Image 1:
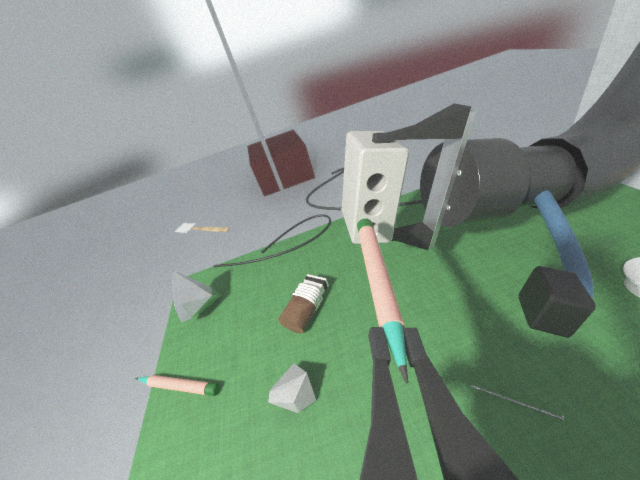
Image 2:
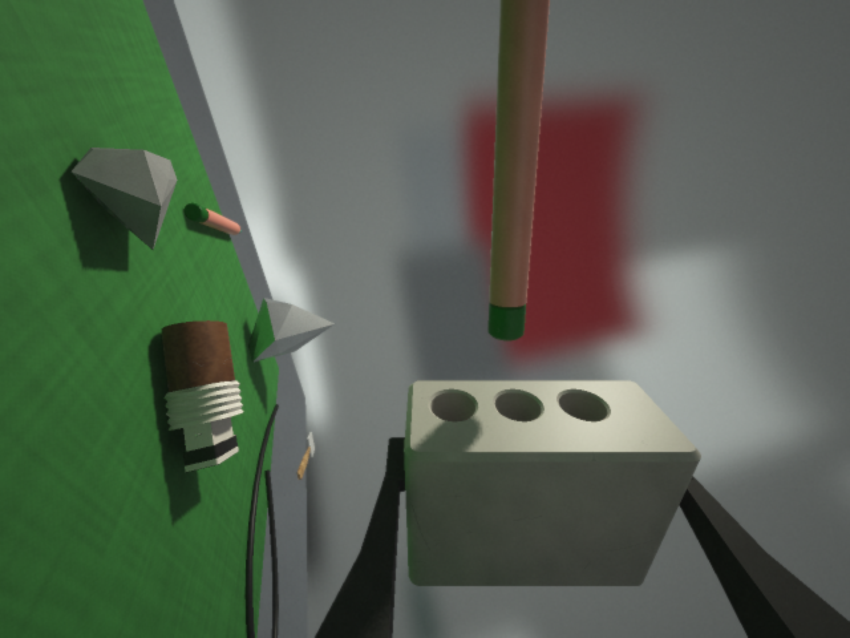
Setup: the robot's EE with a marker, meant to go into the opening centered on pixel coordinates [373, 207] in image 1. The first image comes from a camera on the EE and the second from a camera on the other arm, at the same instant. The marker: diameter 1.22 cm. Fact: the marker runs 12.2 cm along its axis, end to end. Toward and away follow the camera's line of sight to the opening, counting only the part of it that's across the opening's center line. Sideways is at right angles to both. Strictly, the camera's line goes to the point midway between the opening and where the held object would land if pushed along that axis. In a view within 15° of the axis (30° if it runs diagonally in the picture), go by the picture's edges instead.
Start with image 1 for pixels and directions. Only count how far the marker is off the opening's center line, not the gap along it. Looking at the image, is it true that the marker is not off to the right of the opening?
Yes
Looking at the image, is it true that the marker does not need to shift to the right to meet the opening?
No
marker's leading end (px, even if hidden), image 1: (364, 224)
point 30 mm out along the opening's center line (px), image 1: (383, 226)
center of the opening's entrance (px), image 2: (518, 404)
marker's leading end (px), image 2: (505, 334)
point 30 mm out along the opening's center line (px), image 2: (529, 325)
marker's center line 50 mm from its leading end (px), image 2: (514, 179)
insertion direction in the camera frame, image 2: [0.00, 0.90, 0.43]
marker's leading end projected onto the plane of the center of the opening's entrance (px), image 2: (500, 383)
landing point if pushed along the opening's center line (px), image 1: (359, 212)
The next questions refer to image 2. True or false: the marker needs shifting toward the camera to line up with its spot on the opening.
True
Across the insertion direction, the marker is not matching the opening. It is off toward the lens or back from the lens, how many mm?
Back from the lens, 10 mm.
